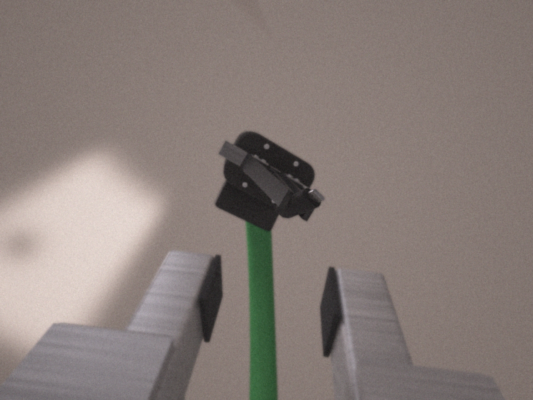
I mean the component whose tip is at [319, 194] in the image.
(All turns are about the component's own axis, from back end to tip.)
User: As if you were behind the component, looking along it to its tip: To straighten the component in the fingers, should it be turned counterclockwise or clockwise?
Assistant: clockwise
